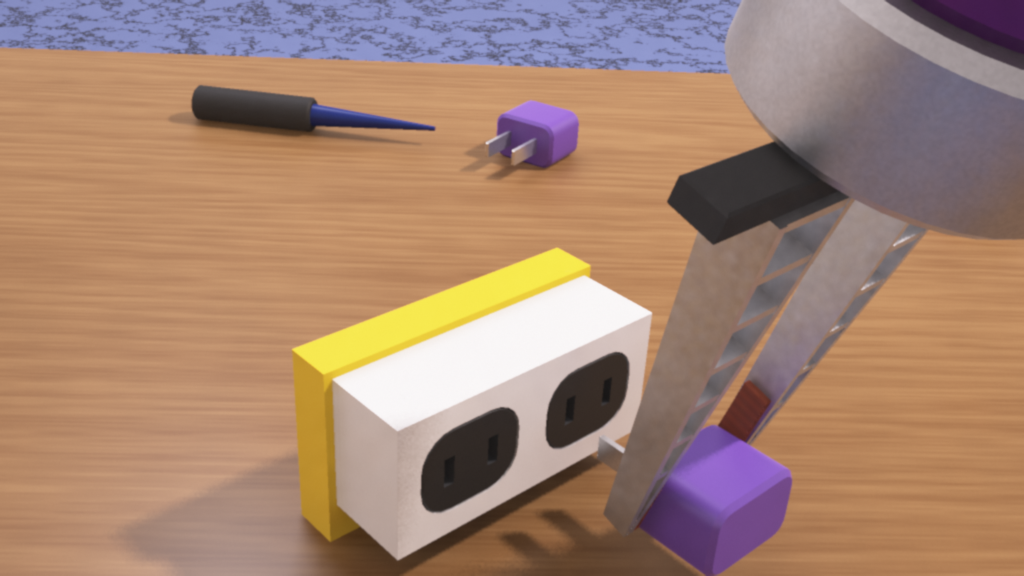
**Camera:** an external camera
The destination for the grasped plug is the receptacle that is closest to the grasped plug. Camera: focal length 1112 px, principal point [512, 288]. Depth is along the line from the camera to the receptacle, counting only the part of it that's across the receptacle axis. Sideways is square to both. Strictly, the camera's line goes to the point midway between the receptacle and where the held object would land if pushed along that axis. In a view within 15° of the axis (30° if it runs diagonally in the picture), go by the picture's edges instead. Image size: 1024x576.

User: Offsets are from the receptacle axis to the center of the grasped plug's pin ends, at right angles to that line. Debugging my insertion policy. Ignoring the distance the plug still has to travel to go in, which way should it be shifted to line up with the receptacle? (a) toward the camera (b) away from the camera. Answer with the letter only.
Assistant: a
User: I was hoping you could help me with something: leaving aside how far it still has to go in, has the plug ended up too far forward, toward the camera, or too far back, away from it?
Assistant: back
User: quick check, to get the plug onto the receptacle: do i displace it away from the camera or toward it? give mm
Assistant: toward the camera, 2 mm
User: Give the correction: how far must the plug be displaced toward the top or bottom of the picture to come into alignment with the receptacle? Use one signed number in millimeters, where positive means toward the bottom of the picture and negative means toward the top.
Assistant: -3 mm
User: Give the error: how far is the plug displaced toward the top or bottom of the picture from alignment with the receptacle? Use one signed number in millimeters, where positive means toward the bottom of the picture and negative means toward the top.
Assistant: +3 mm
